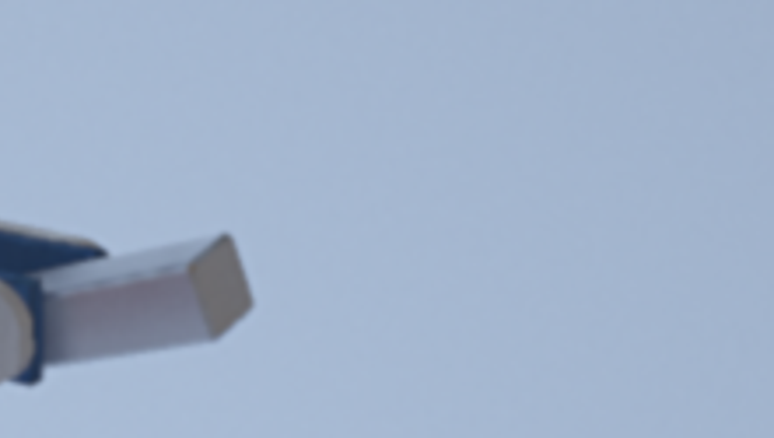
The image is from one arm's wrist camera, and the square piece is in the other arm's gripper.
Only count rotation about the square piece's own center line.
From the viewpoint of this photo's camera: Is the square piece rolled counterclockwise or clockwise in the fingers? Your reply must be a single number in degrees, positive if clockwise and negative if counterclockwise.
-8
